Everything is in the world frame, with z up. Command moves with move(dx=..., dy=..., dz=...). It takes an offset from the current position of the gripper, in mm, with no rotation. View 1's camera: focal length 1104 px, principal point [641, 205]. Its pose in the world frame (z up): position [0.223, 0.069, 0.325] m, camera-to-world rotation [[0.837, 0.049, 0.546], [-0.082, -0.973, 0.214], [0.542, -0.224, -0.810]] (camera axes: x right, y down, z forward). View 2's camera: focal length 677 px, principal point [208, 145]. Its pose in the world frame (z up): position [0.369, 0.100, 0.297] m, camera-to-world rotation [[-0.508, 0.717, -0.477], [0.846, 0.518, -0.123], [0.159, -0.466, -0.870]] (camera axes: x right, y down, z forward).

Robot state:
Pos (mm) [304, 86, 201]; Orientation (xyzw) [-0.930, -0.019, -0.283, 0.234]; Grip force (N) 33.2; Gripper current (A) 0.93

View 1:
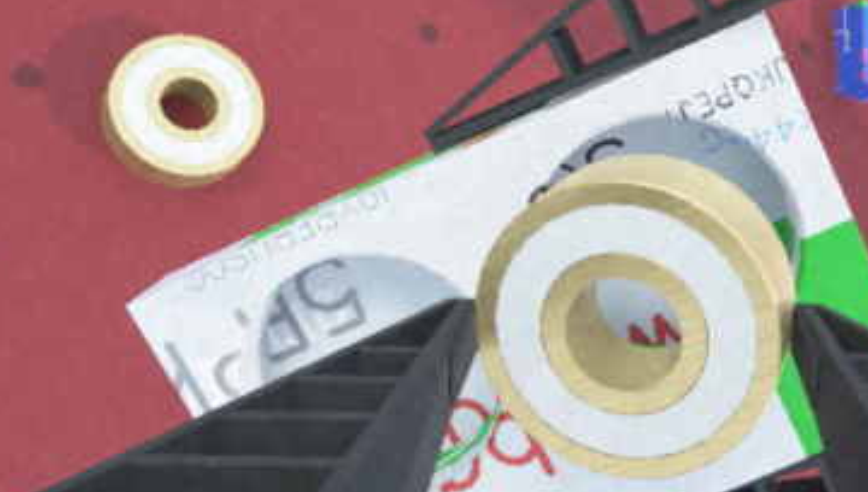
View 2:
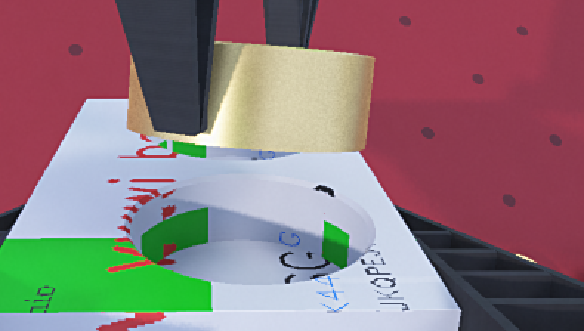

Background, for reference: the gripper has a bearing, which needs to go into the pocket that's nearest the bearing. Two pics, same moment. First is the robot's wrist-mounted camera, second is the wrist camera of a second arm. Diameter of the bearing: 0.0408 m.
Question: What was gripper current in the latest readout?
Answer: 0.93 A
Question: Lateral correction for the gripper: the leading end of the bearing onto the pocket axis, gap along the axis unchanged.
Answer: move(dx=2, dy=2, dz=2)
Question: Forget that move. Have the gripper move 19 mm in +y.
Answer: move(dx=0, dy=19, dz=0)
